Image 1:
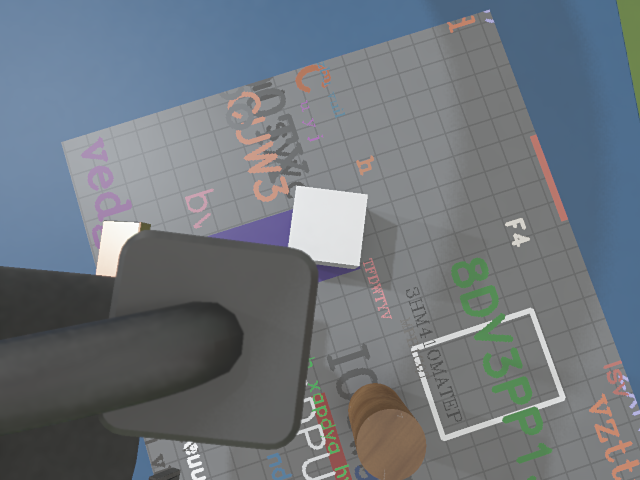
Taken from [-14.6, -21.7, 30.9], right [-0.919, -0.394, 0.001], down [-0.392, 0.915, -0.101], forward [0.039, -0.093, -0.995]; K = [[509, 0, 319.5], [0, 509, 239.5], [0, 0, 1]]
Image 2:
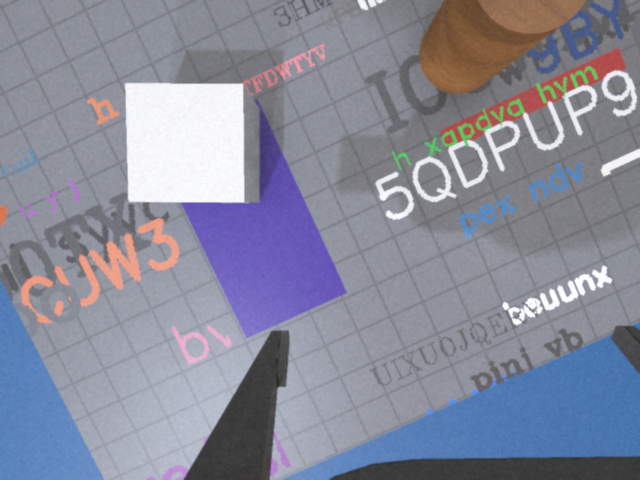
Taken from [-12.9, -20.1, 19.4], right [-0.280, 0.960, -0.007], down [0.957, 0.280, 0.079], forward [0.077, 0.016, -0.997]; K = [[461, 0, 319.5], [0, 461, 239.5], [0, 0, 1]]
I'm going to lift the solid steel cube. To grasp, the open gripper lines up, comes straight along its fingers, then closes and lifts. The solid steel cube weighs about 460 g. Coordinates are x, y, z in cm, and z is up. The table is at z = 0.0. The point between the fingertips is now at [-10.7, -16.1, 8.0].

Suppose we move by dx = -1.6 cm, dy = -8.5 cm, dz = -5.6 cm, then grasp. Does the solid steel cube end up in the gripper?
Yes.

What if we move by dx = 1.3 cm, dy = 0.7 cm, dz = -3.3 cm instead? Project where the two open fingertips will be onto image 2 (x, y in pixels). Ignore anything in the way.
[306, 350] and [556, 347]

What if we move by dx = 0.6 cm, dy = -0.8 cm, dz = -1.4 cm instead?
[259, 334] and [546, 330]

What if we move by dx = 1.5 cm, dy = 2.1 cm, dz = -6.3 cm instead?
[343, 339] and [550, 337]

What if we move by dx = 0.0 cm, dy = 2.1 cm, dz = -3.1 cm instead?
[360, 326] and [614, 323]
